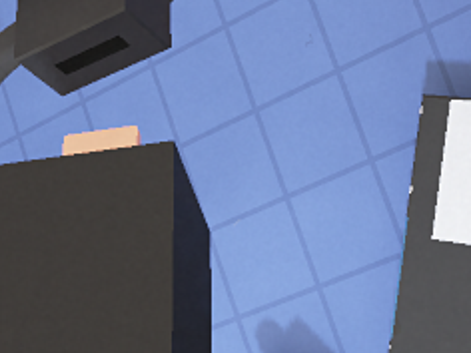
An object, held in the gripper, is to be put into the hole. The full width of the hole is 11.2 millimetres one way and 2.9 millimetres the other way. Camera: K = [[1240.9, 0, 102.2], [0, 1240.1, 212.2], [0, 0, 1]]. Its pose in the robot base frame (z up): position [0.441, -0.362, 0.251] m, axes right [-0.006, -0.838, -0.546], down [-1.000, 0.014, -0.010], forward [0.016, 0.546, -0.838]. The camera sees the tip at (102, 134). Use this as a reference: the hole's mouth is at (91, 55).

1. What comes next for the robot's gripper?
Swing the object's tail end 2° to the far side, pivoting on its tip. Turn it 21° counterclockwise, as seen from its tail end. Move the object 1.5 mm left and 0.9 mm to the far side. Then guide it straight in.
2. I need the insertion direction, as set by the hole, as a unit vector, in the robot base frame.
[0.86, 0.26, -0.43]
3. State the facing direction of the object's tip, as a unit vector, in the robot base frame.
[0.84, 0.26, -0.47]
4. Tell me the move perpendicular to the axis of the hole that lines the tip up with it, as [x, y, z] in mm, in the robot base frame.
[-0.4, 1.7, 0.2]
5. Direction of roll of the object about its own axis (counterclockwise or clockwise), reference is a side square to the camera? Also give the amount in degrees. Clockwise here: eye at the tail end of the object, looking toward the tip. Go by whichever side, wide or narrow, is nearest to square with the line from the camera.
Counterclockwise, 18°
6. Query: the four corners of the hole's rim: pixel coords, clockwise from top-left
(53, 65), (118, 35), (130, 45), (66, 75)
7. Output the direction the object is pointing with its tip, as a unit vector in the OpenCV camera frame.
[0.04, -0.83, 0.55]
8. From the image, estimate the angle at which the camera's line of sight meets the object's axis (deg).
53°
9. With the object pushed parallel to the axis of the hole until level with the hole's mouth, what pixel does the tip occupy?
(103, 51)
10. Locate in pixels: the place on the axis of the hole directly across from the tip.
(90, 137)
